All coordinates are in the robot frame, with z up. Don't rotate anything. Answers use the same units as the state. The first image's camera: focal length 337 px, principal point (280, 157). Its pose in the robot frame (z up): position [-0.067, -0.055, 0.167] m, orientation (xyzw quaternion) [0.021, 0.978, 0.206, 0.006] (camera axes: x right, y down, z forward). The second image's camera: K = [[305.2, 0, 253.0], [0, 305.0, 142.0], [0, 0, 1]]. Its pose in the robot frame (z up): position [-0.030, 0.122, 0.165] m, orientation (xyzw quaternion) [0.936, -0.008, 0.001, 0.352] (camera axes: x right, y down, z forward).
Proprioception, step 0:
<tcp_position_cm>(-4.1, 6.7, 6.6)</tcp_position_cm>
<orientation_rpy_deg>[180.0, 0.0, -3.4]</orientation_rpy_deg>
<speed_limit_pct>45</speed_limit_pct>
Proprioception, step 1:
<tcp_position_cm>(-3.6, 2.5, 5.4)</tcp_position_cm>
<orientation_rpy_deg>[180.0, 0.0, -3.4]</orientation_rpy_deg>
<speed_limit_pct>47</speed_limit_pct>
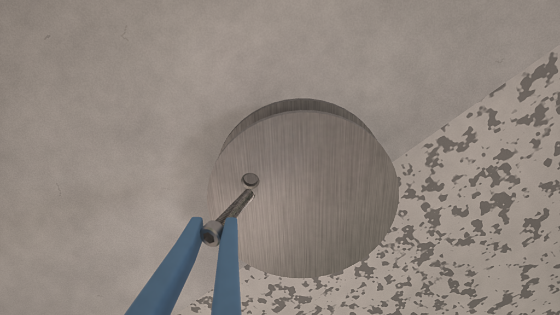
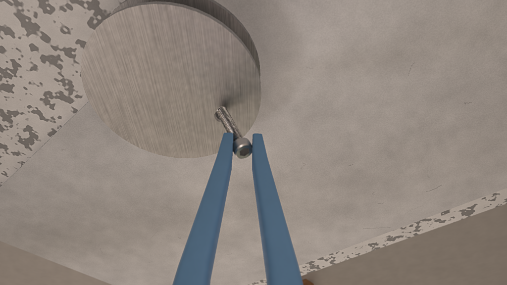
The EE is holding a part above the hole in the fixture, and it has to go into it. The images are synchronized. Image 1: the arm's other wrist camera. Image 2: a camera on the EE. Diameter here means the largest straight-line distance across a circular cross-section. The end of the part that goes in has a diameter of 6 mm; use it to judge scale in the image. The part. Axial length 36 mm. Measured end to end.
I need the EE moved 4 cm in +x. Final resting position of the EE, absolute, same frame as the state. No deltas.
(0.4, 2.5, 5.4)

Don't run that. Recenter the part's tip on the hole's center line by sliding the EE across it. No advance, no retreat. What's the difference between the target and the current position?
(0.0, -0.6, 0.0)

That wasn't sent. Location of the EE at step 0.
(-4.1, 6.7, 6.6)
